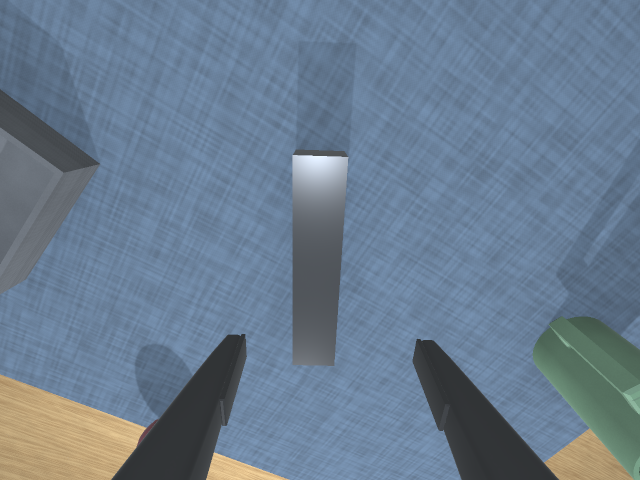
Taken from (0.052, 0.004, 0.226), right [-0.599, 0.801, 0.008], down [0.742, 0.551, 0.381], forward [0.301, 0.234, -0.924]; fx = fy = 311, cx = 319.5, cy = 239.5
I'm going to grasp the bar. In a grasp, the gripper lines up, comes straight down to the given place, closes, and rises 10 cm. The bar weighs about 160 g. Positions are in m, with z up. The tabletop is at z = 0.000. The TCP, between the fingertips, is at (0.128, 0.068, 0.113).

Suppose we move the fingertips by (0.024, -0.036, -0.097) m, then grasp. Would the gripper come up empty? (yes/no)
yes
